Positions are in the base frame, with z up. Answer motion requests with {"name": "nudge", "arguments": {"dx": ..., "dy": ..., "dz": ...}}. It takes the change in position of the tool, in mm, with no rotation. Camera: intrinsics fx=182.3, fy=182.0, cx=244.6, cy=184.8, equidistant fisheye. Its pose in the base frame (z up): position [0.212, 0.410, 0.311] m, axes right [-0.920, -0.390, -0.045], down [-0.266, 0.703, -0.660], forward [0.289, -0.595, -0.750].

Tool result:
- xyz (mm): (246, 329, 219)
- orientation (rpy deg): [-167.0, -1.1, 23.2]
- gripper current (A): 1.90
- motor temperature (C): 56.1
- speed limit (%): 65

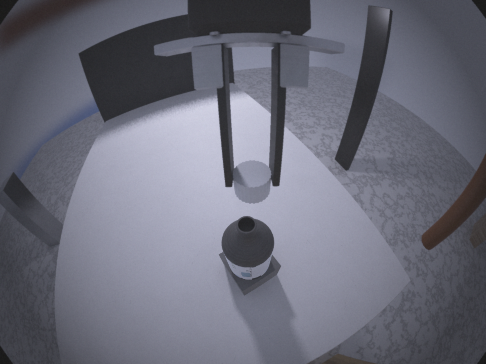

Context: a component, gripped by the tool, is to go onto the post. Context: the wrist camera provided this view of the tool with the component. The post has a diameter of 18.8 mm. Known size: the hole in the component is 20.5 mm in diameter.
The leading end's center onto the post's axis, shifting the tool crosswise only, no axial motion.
{"name": "nudge", "arguments": {"dx": 3, "dy": 8, "dz": 0}}
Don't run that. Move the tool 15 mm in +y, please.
{"name": "nudge", "arguments": {"dx": 0, "dy": 15, "dz": 0}}
